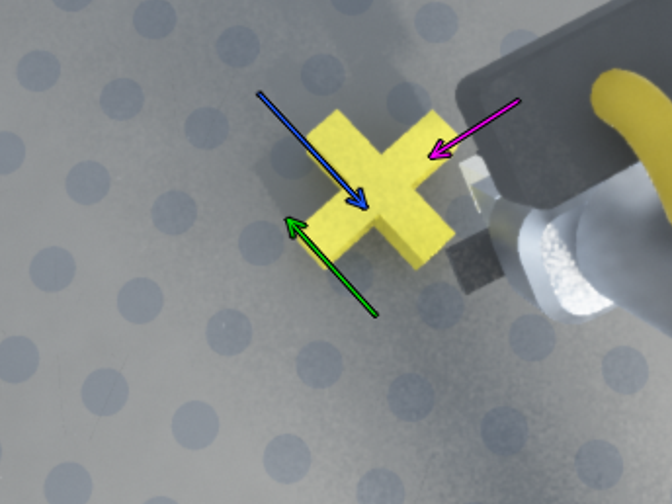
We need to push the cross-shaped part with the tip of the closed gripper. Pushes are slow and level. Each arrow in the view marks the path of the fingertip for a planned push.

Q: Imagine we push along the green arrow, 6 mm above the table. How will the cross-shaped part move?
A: It slides, and turns clockwise by about 35° (seen from above).
